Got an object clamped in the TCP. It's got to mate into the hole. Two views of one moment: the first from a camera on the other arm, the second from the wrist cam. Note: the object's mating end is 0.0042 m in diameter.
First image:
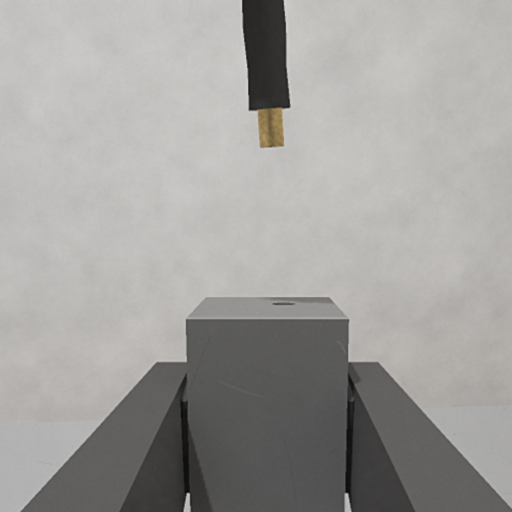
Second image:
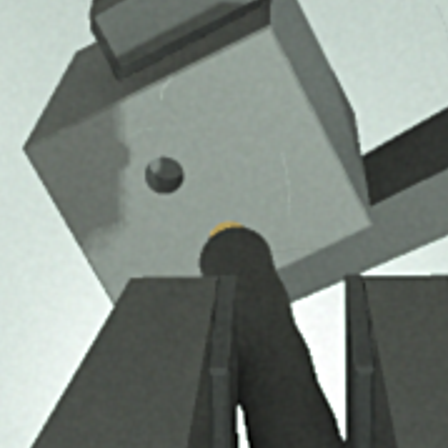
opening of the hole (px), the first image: [283, 304]
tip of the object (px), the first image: [272, 147]
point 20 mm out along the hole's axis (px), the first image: [284, 194]
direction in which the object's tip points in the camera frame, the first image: [0.07, 0.95, 0.31]
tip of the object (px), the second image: [228, 240]
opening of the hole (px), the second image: [164, 175]
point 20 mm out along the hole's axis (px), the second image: [150, 232]
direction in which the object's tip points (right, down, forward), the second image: [-0.15, -0.34, 0.93]
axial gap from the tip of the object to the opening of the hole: 27 mm
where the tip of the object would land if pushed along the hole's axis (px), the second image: [236, 162]
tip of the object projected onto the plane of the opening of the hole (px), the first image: [271, 309]

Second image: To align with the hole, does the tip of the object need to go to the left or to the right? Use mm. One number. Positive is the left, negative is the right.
8

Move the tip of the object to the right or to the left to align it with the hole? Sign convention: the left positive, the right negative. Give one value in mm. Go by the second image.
8

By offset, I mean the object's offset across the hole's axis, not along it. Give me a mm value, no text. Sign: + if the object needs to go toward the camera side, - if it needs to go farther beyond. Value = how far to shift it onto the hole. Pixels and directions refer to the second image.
-3

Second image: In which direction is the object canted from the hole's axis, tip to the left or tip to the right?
left

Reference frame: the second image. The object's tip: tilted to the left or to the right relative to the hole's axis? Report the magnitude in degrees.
8° left

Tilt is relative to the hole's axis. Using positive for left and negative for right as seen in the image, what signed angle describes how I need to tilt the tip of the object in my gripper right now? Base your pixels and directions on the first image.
4°

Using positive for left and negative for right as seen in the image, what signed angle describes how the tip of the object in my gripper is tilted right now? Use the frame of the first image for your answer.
-4°
